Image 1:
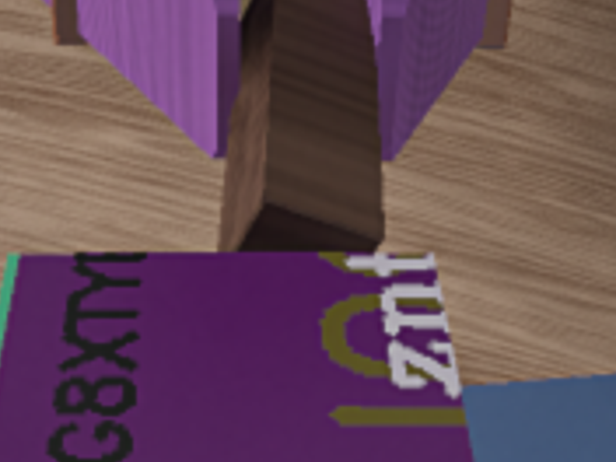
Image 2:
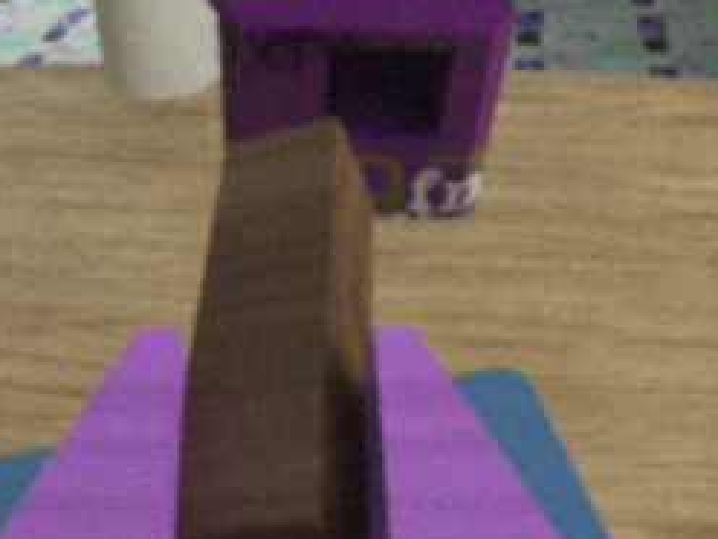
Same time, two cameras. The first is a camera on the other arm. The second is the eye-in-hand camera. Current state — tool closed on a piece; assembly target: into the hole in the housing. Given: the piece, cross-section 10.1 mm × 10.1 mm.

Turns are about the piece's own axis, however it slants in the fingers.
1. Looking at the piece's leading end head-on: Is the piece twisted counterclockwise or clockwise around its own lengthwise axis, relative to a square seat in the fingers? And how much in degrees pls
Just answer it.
21° clockwise

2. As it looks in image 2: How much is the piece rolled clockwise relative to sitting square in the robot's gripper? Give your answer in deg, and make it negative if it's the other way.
-21

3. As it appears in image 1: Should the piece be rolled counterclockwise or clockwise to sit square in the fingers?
Counterclockwise

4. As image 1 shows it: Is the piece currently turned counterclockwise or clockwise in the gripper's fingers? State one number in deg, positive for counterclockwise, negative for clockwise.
-21
